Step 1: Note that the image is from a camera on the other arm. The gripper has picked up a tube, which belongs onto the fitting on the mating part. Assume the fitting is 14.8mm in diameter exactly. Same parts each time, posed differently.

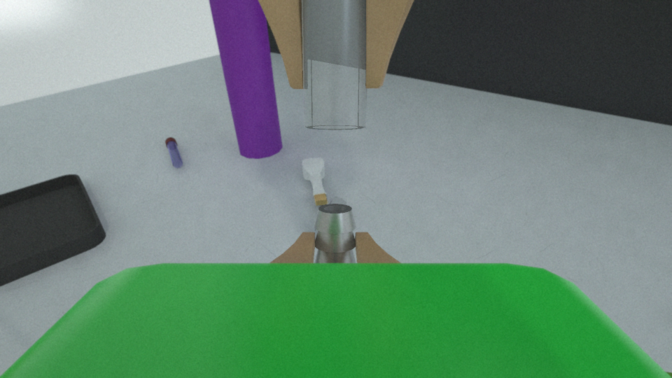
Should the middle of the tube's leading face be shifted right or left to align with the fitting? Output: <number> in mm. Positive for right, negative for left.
0.0
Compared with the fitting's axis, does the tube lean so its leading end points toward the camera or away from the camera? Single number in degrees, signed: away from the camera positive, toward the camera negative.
0

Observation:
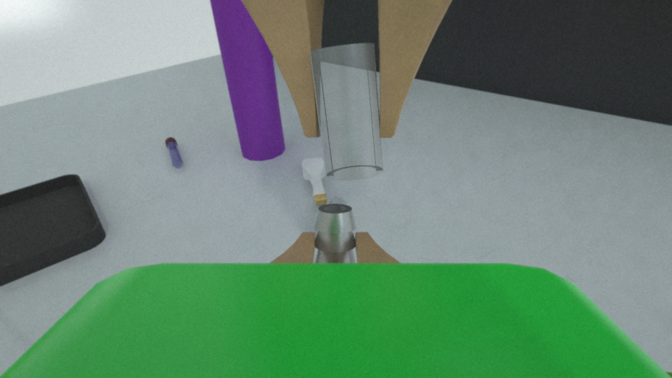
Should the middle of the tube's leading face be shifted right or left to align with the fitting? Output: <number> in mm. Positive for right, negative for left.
-6.6
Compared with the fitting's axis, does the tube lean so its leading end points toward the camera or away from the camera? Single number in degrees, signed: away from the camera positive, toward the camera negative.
3

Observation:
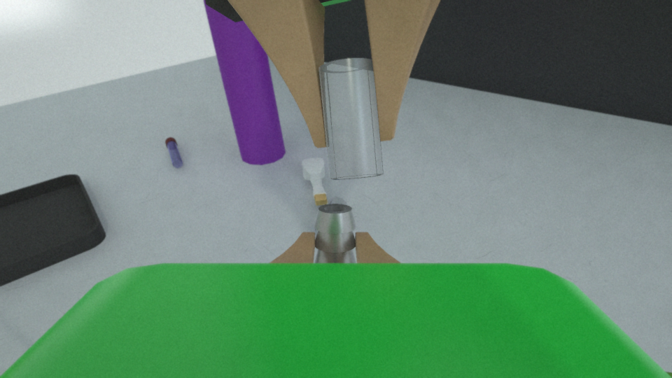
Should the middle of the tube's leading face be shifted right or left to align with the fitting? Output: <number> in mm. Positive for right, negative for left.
-7.7
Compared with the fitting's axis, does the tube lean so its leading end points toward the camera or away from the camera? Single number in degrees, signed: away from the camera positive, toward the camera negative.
-9

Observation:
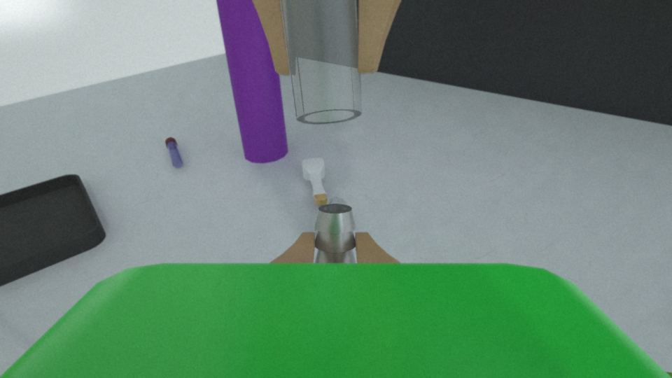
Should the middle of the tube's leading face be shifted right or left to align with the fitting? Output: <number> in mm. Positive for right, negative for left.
1.8
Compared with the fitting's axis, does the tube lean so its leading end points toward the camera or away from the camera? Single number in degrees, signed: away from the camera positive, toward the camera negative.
10
